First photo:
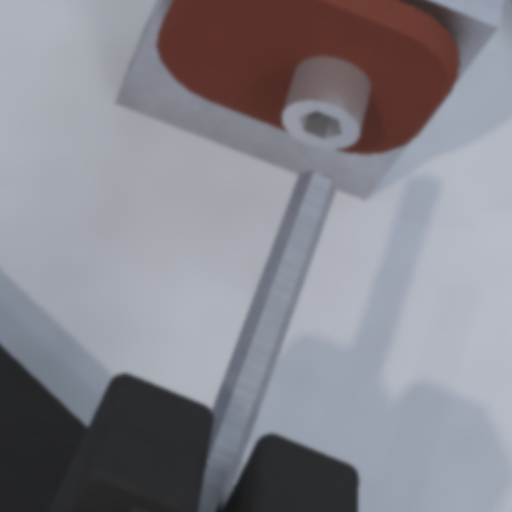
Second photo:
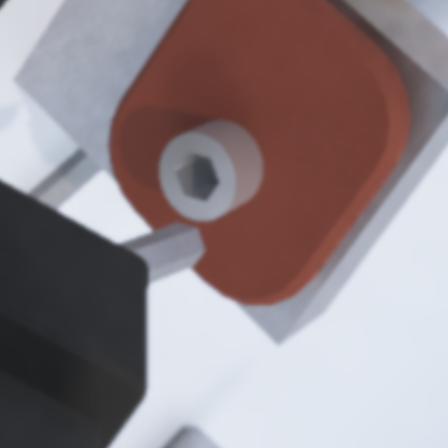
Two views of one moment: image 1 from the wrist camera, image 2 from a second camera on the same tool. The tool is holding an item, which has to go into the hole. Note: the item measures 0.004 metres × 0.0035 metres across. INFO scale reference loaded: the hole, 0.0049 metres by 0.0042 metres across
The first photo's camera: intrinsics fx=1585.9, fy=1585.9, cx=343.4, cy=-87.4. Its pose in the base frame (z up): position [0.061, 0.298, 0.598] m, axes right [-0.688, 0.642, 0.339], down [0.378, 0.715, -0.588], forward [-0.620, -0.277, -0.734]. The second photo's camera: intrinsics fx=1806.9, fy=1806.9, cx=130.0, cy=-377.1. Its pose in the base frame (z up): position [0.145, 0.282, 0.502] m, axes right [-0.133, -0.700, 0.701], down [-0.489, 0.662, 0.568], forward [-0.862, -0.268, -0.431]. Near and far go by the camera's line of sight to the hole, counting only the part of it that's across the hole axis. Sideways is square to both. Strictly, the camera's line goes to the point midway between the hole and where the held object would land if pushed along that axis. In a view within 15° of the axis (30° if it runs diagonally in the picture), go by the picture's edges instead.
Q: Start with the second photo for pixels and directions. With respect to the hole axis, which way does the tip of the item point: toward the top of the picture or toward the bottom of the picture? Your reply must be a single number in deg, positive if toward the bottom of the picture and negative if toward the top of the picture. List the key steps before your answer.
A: Tip at [186, 244]
10 mm back along its center line: [130, 264]
If it were straight, that would be at [130, 275]
The difference has a component of 9.1 px toward the top of the picture
At about 12.29 px/mm, that's 9.1 / 12.29 = 0.7 mm
Its tail end leans asin(0.7 / 10) = 4° that way, so its tip points toward the bottom of the picture
Final answer: 4

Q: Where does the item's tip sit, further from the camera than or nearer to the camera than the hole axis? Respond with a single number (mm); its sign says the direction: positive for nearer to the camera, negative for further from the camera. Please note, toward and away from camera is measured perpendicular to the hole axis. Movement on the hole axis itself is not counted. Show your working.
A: The second photo: tip at [186, 244], hole at [197, 176]
The first photo: tip at [318, 180], hole at [320, 125]
Let g be the gap along the axis, d the offset away from the second photo's camera, and s the offset downward in the second photo
s ≈ 4.9 mm
In the second photo it looks 3.4 mm out along the axis: 0.52 g + 0.85 d - 0.02 s = 3.4
In the first photo it looks 5.2 mm out along the axis: 0.83 g + 0.32 d - 0.47 s = 5.2
Solving: g = 9.8 mm, d = -1.9 mm
Final answer: 1.9

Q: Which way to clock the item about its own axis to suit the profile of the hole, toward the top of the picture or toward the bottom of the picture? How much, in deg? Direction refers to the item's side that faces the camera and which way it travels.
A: 0°
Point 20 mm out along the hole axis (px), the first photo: [275, 292]
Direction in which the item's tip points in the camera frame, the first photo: [0.29, -0.72, 0.64]
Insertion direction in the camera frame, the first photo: [0.21, -0.71, 0.67]
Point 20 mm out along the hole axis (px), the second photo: [88, 230]
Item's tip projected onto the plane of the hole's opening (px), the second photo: [235, 216]
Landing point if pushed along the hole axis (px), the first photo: [339, 100]

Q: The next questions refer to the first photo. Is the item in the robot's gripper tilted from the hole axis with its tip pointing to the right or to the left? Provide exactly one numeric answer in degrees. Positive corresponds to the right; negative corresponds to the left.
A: 4

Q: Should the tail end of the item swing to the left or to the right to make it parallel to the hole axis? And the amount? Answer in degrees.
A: Right, 4°
